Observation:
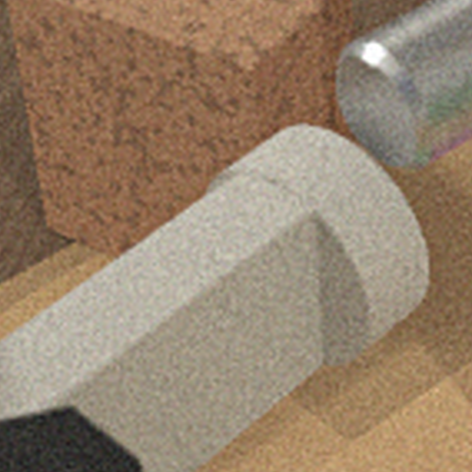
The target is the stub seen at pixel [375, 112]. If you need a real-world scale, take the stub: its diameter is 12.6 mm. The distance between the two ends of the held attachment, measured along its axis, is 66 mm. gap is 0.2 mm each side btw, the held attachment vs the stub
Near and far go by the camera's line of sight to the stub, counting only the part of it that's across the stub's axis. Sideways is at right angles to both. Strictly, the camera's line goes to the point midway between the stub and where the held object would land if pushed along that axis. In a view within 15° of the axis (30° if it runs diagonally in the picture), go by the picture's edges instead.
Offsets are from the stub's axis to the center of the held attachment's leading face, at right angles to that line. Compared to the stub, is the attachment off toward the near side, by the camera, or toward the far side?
Toward the far side, 12.1 mm.
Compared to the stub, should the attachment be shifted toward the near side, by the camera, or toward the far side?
Toward the near side, 12.1 mm.
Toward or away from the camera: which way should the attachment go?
Toward the camera
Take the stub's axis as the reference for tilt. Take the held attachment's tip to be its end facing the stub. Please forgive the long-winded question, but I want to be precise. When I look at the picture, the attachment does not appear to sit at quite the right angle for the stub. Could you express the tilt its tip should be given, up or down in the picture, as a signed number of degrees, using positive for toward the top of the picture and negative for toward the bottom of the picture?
-5°
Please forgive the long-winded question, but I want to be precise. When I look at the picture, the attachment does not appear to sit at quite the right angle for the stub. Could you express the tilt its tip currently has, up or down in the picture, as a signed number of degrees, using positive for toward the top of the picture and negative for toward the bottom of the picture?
+5°
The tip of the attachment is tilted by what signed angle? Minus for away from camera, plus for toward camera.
-5°
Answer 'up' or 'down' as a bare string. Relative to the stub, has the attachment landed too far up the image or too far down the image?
down
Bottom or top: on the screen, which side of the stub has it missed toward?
bottom
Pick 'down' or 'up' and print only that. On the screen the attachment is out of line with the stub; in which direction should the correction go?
up
